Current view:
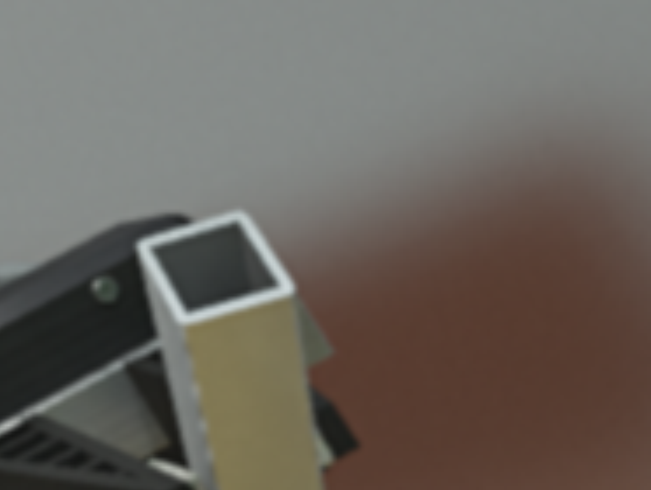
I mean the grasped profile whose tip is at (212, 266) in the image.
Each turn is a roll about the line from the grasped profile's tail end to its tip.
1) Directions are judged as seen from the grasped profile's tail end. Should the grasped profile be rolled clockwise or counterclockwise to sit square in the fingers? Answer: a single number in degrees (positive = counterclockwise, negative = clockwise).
-14

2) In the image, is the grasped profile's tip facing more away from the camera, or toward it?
toward

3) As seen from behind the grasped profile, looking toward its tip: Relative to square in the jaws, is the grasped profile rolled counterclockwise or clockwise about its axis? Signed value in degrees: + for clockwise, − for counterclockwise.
-14

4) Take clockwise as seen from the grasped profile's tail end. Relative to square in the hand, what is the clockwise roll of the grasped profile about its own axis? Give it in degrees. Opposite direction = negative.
-14
